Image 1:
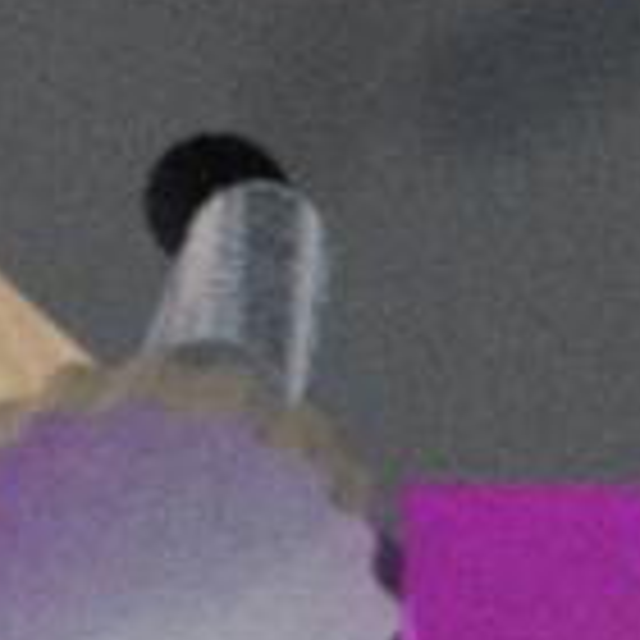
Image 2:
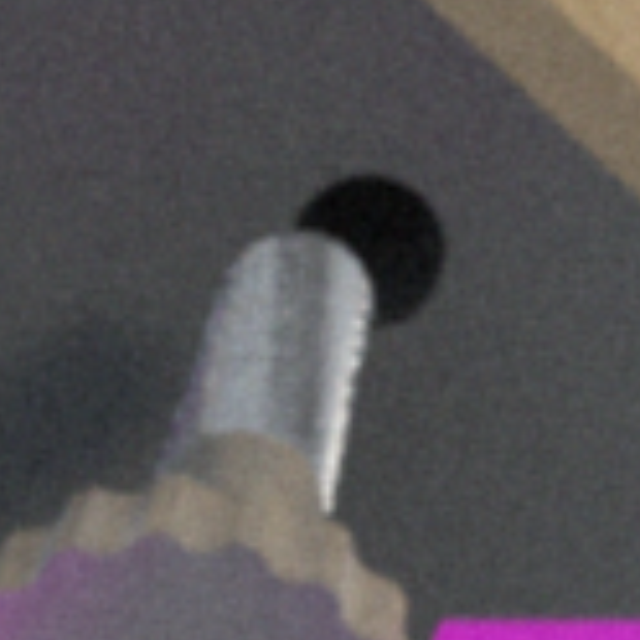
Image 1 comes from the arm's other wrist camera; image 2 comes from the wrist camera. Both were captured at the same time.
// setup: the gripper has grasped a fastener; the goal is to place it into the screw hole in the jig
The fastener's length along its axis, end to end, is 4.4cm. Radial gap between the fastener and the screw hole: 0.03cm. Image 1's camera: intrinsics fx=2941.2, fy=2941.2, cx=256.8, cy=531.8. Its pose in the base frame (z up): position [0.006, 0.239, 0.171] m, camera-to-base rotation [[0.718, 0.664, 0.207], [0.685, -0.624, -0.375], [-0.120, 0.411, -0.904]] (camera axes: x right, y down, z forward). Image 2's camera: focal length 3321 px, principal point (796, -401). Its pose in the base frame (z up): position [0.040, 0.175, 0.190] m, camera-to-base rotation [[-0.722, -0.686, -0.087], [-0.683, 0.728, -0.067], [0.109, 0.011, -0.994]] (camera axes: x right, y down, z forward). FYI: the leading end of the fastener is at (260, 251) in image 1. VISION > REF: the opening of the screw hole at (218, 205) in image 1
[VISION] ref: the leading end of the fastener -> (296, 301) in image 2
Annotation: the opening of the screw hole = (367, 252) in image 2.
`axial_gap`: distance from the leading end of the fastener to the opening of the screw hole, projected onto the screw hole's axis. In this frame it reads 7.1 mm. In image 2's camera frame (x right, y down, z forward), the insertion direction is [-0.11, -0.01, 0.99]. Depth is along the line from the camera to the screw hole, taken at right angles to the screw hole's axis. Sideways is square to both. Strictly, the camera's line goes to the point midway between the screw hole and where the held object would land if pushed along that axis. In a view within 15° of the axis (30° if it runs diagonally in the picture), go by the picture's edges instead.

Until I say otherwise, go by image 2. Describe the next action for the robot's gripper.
Swing the fastener's rear end 2° to the right and 5° toward the top of the picture, pivoting on its tip. Move the fastener 3 mm to the right. Then push it straight in.
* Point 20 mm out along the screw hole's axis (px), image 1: (148, 371)
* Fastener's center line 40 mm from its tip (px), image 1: (154, 599)
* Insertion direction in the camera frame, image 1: [0.12, -0.41, 0.90]
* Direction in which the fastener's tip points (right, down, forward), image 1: [0.08, -0.34, 0.94]
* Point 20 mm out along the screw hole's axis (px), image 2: (357, 366)
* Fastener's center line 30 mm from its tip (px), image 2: (215, 593)
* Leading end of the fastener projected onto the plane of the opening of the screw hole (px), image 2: (303, 264)
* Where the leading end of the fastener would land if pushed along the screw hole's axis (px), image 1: (279, 198)
